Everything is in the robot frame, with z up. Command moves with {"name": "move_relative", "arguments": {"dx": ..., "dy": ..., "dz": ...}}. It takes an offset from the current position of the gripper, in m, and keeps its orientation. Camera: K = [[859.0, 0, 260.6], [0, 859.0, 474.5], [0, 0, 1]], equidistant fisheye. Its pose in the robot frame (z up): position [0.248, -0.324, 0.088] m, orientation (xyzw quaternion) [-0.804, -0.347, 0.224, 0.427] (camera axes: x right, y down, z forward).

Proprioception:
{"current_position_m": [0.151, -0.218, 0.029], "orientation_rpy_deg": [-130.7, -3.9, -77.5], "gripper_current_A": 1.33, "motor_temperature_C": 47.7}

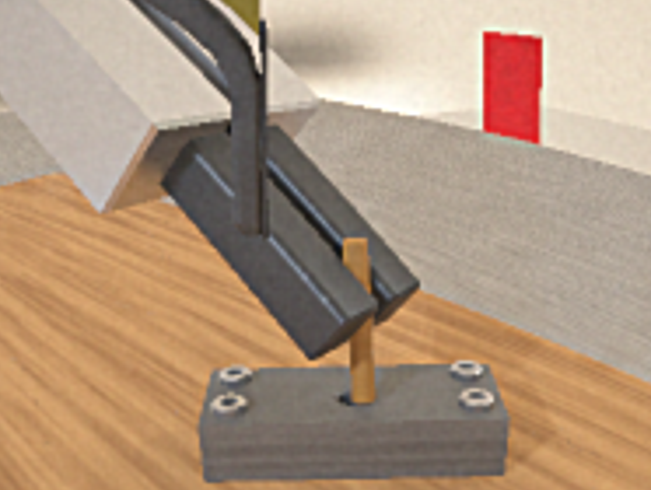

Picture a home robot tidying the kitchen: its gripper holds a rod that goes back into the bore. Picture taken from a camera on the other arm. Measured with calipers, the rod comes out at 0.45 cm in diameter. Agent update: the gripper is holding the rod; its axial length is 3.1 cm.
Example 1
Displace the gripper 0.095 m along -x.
{"name": "move_relative", "arguments": {"dx": -0.095, "dy": 0.000, "dz": 0.000}}
